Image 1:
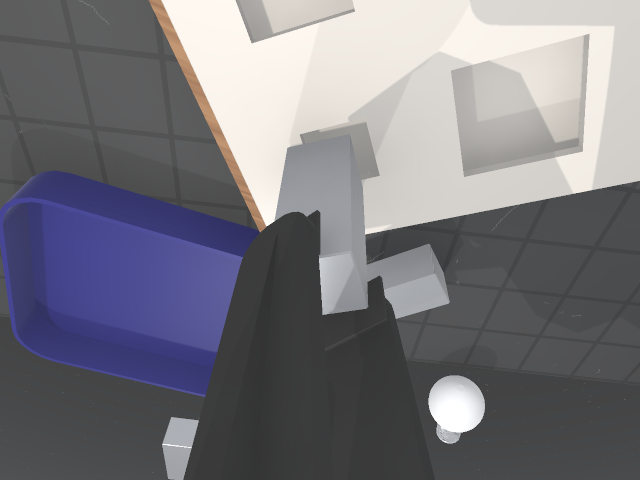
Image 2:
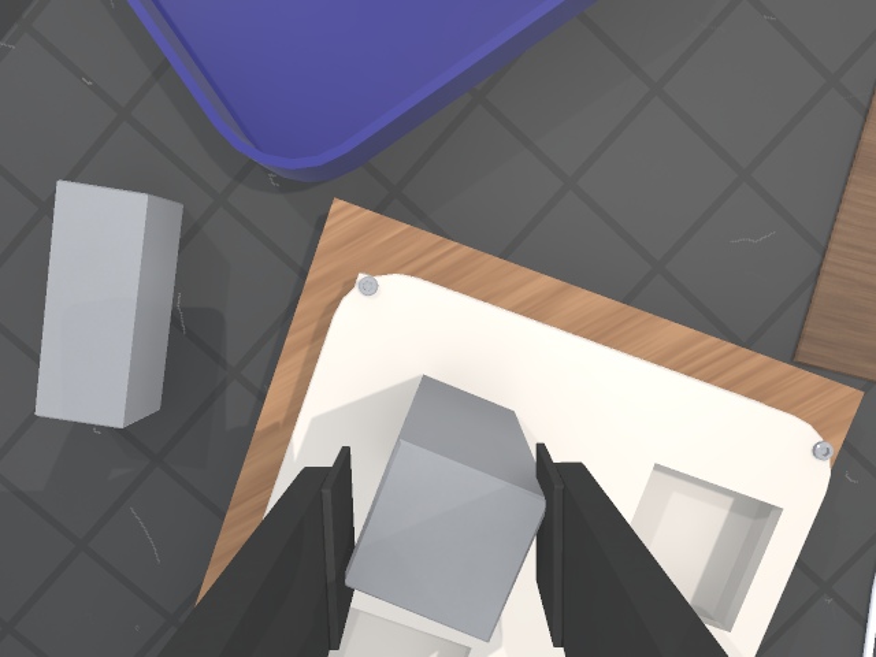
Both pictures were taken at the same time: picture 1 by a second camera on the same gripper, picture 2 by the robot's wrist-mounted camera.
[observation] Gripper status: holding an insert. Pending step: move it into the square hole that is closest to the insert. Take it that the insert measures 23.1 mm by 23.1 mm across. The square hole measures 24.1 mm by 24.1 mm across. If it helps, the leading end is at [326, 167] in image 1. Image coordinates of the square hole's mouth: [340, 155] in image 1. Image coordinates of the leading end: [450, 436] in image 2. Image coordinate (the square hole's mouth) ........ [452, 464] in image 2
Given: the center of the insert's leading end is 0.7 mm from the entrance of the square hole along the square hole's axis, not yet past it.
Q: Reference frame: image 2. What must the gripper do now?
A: Tilt the insert's tail end 2 degrees to the right, pivoting on its leading end. Roll it 2 degrees anticlockwise, as seen from its tail end. Move the insert 6.9 mm away from the viewer. Then push it straight in.
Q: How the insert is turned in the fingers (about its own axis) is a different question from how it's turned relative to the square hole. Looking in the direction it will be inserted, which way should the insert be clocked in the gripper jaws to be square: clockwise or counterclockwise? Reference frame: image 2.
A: Counterclockwise
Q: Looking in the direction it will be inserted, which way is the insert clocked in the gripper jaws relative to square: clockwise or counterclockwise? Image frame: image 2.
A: Clockwise
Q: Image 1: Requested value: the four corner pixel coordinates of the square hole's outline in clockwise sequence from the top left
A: [299, 134], [365, 117], [379, 175], [318, 189]
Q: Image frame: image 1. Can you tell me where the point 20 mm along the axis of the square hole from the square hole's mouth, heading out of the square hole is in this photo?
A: [339, 185]
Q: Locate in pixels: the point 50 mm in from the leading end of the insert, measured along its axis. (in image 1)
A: [321, 259]
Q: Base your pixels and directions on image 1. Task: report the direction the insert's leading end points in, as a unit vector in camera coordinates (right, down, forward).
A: [0.04, -0.67, 0.74]
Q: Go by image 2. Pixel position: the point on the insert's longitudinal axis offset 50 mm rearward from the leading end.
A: [446, 513]
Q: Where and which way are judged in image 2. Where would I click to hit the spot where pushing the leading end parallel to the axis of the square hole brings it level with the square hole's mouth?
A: [450, 435]
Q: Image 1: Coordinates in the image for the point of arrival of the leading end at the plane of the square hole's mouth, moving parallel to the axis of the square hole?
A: [326, 166]
